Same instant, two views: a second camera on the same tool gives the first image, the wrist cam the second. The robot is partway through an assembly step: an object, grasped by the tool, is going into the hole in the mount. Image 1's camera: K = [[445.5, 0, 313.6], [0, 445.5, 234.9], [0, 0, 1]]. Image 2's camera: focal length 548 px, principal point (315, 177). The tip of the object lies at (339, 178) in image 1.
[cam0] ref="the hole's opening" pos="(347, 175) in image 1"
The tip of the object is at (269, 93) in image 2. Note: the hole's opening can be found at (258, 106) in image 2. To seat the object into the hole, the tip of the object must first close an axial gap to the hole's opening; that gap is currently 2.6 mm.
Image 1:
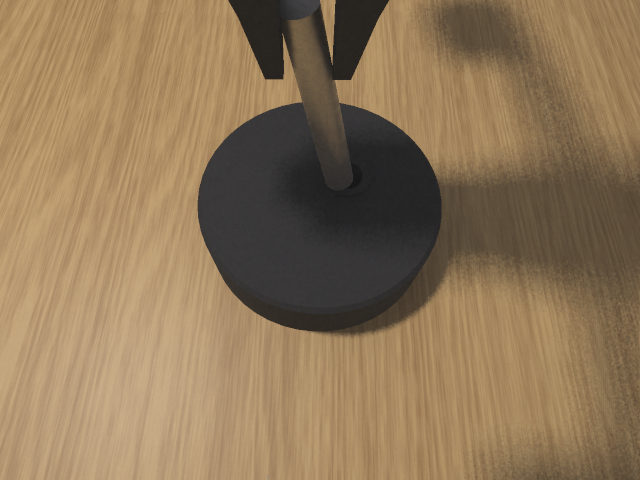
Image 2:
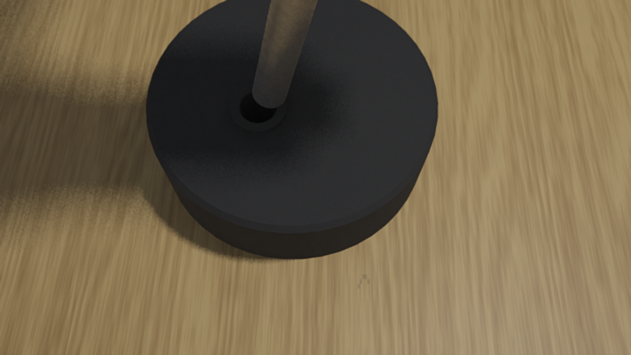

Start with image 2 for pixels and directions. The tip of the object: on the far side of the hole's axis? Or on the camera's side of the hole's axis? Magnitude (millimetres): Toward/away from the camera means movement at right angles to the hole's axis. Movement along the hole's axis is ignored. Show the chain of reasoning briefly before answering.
Image 2: lower end at (269, 93), hole at (258, 106)
Image 1: lower end at (339, 178), hole at (347, 175)
Let g be the gap along the axis, d the offset away from image 2's camera, and s the offset to the right in image 2
s ≈ 3.9 mm
In image 2 it looks 3.6 mm out along the axis: 0.55 g + 0.84 d - 0.02 s = 3.6
In image 1 it looks -1.7 mm out along the axis: 0.55 g - 0.8 d - 0.25 s = -1.7
Solving: g = 2.6 mm, d = 2.7 mm
=> 2.7 mm to the far side

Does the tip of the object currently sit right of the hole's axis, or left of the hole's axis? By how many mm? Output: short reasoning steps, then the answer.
Lower end at (269, 93), hole at (258, 106)
Gap along the axis ≈ 2.6 mm
Pushed straight in, it lands at (269, 97)
Its miss has a component of 12.7 px right
Scale that way ≈ 3.24 px/mm
Offset = 12.7 / 3.24 = 3.9 mm
=> 3.9 mm right

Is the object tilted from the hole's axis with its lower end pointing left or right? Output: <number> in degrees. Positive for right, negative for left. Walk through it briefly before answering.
Lower end at (269, 93)
30 mm back along its center line: (285, 32)
If it were straight, that would be at (262, 26)
The difference has a component of 22.3 px right
At about 3.89 px/mm, that's 22.3 / 3.89 = 5.7 mm
Its back end leans asin(5.7 / 30) = 11° that way, so its lower end points left
=> -11

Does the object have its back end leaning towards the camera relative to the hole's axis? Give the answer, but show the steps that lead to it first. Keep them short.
Lower end at (269, 93)
30 mm back along its center line: (285, 32)
If it were straight, that would be at (262, 26)
The difference has a component of 6.7 px towards the camera
At about 3.07 px/mm, that's 6.7 / 3.07 = 2.2 mm
Its back end leans asin(2.2 / 30) = 4° that way, so its lower end points away from the camera
=> yes

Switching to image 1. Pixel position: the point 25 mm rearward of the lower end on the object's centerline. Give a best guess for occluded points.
(328, 134)

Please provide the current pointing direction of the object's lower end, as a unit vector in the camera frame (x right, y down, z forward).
[0.18, 0.46, 0.87]

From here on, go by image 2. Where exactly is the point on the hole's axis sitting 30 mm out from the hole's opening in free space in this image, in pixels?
(249, 43)

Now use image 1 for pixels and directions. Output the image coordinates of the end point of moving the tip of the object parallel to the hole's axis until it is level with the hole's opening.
(338, 182)

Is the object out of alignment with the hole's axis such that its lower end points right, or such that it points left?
right

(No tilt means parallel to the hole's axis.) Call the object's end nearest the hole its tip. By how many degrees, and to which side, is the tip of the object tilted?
12° to the right

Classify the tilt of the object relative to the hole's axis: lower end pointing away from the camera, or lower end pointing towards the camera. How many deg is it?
1° towards
